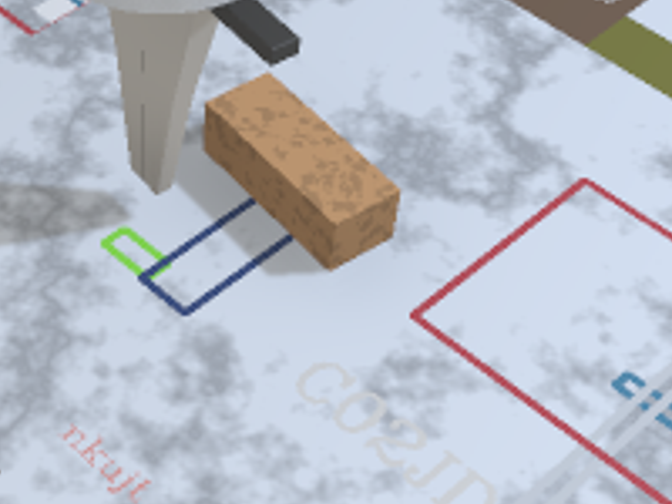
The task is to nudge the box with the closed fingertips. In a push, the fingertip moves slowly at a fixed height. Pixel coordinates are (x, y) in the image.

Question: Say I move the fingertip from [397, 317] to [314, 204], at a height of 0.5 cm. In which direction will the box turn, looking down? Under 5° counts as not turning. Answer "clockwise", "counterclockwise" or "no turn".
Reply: no turn
